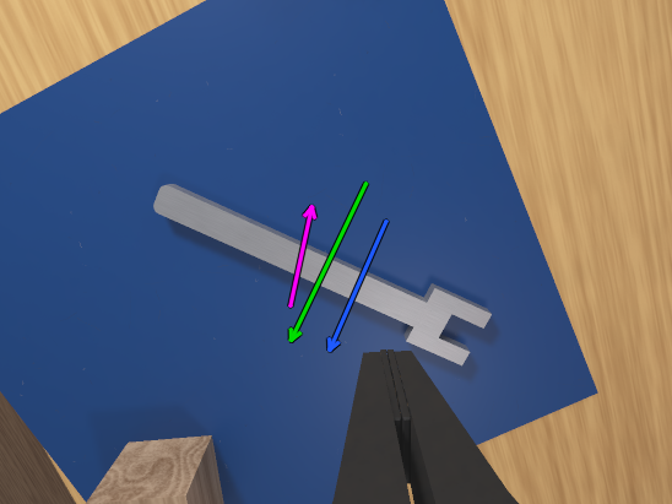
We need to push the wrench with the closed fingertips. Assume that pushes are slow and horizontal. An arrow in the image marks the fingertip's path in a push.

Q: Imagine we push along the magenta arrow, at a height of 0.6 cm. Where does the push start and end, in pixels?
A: From (290, 305) to (311, 207)

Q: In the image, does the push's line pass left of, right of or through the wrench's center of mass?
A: Left of it

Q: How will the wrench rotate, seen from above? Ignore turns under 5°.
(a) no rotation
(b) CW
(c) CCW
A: b
